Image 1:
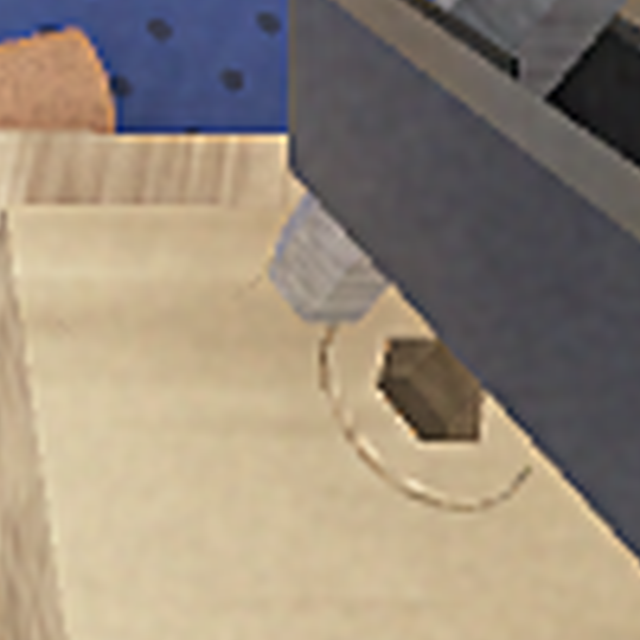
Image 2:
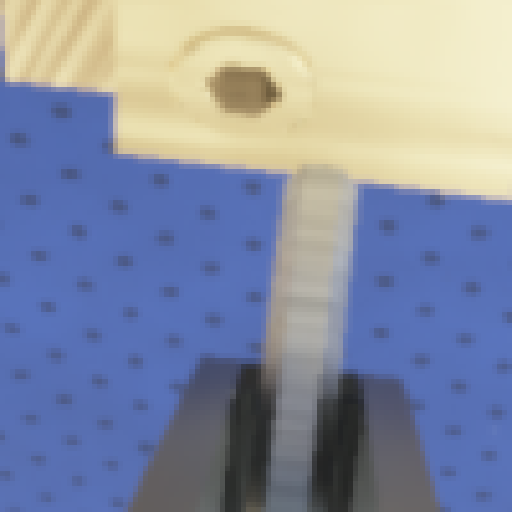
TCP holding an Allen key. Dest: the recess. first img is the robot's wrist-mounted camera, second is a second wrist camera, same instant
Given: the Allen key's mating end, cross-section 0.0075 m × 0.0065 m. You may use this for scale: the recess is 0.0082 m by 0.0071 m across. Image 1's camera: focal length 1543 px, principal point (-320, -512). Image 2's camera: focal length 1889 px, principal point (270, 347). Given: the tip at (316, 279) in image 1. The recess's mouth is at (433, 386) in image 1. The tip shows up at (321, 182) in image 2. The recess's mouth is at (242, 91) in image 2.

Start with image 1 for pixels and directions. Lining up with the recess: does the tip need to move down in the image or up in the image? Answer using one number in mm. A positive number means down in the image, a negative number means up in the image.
5
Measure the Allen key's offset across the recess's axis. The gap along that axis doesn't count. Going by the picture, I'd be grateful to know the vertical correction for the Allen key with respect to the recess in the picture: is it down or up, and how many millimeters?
Down, 5 mm
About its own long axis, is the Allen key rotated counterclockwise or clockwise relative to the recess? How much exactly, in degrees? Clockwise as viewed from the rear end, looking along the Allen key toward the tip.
counterclockwise, 1°
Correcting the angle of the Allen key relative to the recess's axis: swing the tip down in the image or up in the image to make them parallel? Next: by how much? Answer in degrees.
0°
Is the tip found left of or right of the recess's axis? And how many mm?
left, 9 mm
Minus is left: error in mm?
-9 mm
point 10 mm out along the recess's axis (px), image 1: (480, 338)
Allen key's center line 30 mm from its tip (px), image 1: (454, 92)
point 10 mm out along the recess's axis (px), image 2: (231, 166)
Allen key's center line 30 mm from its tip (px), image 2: (294, 427)
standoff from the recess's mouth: 6 mm
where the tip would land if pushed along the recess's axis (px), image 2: (326, 135)
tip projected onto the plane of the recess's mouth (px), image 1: (292, 312)
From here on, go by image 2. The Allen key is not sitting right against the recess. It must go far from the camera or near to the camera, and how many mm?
Near to the camera, by 5 mm.
